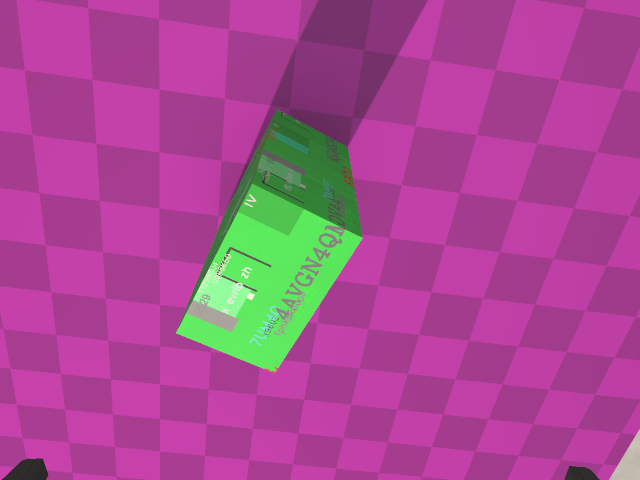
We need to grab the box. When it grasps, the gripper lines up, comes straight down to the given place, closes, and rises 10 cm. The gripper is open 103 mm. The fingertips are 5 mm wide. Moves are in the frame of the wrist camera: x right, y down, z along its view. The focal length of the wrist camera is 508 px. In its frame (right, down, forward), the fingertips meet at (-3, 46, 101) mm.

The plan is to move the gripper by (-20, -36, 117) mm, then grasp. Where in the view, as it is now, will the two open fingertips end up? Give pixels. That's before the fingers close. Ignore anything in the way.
(147, 260) and (387, 265)

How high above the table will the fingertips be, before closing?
51 mm

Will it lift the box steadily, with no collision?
Yes.
